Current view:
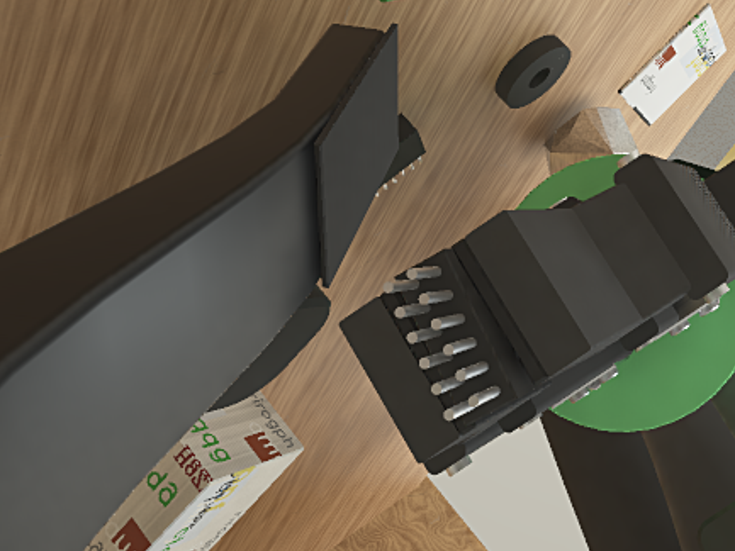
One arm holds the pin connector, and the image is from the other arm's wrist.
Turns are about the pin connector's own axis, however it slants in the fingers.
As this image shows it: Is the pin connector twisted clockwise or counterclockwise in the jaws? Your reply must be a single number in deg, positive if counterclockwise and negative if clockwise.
-5
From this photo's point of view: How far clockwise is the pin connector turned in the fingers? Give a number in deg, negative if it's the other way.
5
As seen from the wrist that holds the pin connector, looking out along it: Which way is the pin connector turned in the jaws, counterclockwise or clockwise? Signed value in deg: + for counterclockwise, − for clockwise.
5
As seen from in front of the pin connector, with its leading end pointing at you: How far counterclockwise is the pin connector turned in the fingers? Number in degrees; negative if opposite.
-5
